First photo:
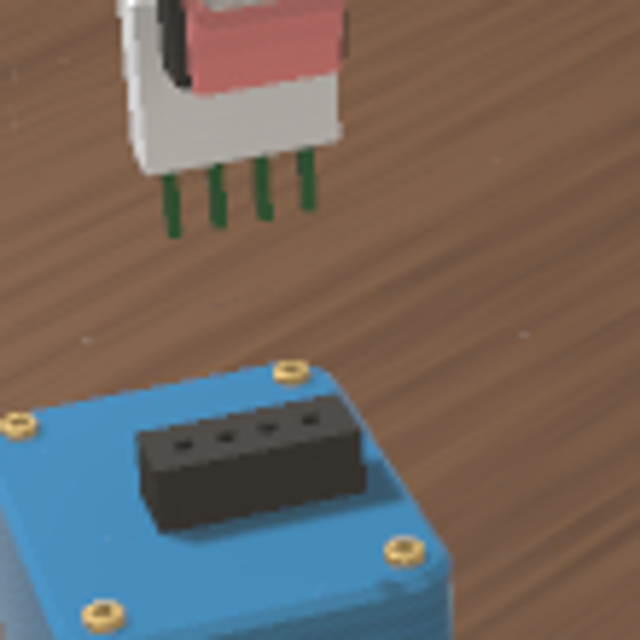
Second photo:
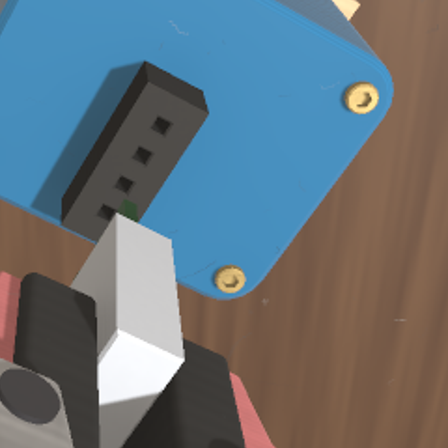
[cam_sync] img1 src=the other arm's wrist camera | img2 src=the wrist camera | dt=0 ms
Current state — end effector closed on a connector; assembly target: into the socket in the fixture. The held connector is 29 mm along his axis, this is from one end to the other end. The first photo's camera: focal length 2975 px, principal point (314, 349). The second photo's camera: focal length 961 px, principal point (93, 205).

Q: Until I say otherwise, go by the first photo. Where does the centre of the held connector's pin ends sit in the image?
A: (241, 222)
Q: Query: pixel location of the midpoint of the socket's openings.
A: (248, 431)
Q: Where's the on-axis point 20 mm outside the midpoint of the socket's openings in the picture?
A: (236, 277)
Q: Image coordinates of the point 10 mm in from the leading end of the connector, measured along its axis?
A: (236, 139)
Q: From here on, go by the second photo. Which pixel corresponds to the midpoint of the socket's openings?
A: (132, 171)
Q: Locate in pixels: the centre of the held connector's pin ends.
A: (92, 261)
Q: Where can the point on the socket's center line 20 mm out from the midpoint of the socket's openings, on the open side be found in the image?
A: (139, 244)
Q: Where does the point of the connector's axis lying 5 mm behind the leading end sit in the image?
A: (91, 285)
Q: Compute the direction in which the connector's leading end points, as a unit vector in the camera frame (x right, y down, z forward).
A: [0.02, -0.45, 0.89]
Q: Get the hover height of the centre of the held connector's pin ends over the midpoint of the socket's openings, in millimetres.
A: 30.0 mm
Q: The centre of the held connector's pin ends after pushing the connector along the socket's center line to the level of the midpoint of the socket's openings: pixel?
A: (91, 147)
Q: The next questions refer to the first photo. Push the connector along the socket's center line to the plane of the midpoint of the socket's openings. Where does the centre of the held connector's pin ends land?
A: (260, 459)
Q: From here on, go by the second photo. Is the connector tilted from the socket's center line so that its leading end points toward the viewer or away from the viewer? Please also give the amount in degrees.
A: Away, 1 deg
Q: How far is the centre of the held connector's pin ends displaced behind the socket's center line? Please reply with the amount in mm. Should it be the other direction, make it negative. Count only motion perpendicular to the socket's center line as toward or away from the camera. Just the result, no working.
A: -4.0
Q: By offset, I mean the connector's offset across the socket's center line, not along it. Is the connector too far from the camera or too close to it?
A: Too close to the camera, by 4.0 mm.
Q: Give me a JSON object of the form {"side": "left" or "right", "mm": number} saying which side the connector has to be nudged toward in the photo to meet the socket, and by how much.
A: {"side": "right", "mm": 5.5}
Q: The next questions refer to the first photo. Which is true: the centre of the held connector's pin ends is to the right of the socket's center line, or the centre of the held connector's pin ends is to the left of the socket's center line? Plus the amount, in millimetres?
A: Right, 1.1 mm
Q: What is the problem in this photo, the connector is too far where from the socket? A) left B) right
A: B
